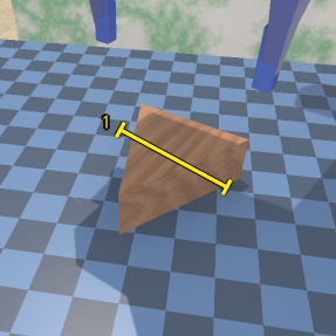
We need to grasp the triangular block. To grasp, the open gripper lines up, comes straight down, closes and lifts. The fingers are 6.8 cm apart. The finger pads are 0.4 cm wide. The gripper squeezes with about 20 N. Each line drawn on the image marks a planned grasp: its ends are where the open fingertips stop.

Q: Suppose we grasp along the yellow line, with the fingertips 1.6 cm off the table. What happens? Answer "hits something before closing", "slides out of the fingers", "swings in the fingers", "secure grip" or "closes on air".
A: secure grip
